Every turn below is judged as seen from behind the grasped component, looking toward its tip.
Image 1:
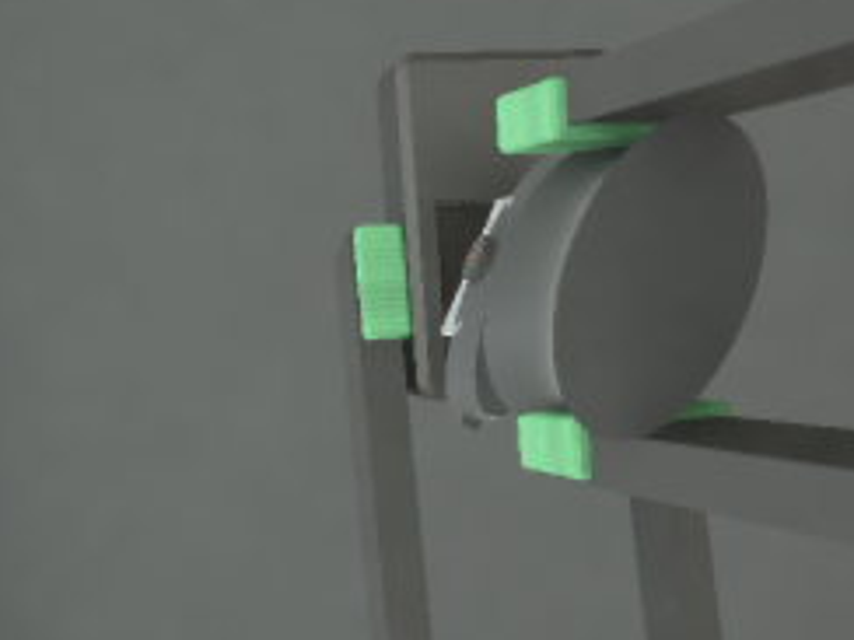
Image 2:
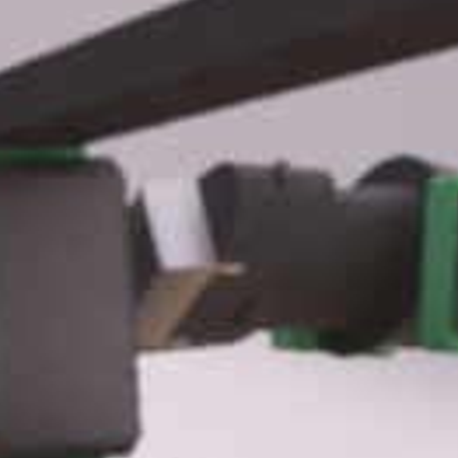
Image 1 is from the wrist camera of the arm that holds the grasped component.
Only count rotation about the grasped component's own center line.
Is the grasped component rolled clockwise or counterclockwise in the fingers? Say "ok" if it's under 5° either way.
clockwise
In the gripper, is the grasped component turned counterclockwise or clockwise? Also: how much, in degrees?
clockwise, 28°
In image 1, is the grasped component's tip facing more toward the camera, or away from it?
away
